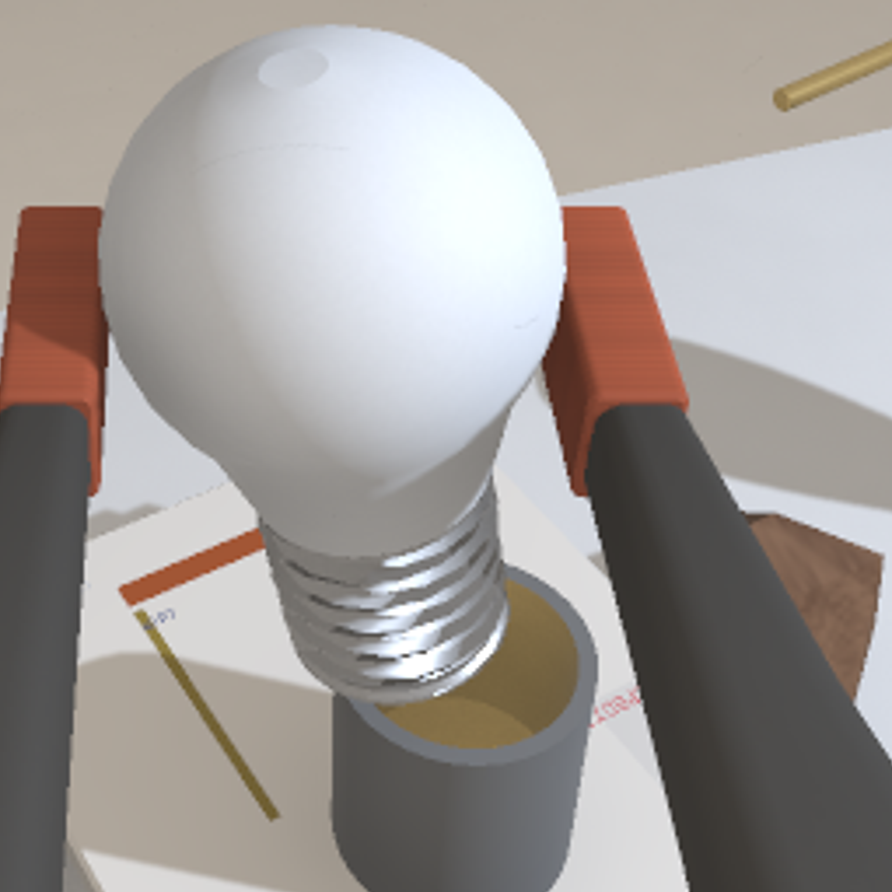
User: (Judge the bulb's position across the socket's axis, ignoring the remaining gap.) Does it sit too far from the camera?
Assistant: No.

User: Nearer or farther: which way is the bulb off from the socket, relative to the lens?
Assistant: Nearer

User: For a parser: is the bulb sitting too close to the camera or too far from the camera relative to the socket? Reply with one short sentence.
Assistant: It is too close to the camera.

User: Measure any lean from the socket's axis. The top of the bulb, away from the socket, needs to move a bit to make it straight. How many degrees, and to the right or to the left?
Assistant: 8.6° to the right

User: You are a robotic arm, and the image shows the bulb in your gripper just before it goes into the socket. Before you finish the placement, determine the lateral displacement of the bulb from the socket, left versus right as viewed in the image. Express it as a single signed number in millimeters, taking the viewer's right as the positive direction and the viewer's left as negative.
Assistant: -8 mm

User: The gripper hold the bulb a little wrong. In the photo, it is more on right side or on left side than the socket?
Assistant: Left side

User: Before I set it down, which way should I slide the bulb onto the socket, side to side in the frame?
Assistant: Right

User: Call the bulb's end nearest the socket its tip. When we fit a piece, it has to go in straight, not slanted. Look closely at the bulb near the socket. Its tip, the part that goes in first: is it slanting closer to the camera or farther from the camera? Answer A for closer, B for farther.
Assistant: B

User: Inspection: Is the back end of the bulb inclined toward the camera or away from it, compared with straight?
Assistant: The back end is inclined 2.4° toward the camera.

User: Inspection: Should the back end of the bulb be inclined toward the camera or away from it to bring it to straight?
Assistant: The back end should be inclined 2.4° away from the camera.
